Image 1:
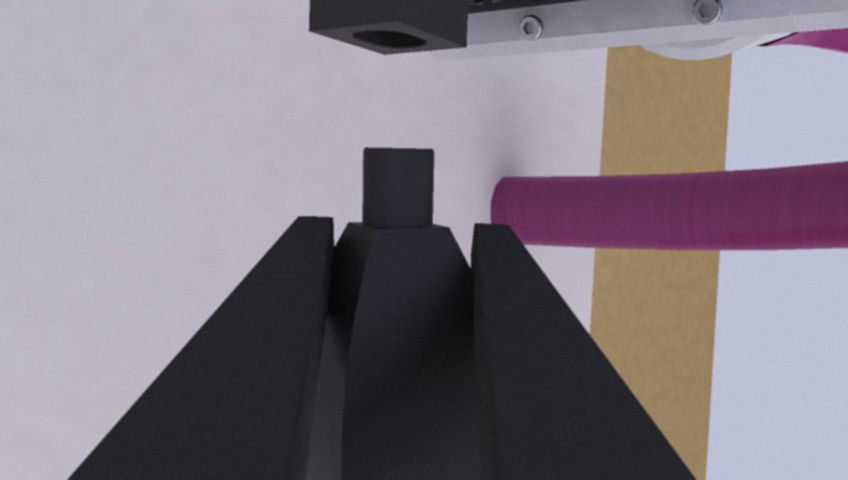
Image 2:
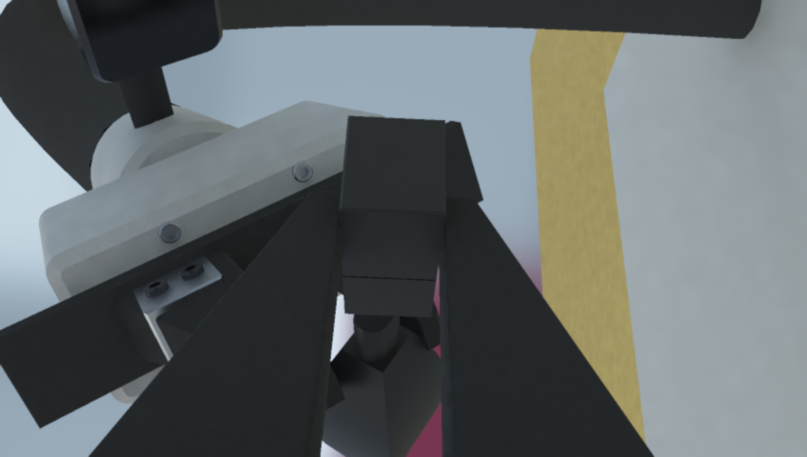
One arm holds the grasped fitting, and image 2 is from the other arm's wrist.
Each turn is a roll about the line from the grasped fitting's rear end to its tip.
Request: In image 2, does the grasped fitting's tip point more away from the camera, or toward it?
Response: toward

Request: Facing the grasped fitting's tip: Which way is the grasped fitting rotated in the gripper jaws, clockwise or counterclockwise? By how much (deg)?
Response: counterclockwise, 24.7 degrees

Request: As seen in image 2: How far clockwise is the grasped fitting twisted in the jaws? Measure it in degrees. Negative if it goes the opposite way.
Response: -24.7

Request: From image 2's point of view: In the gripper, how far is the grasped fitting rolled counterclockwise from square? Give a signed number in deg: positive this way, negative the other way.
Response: +24.7
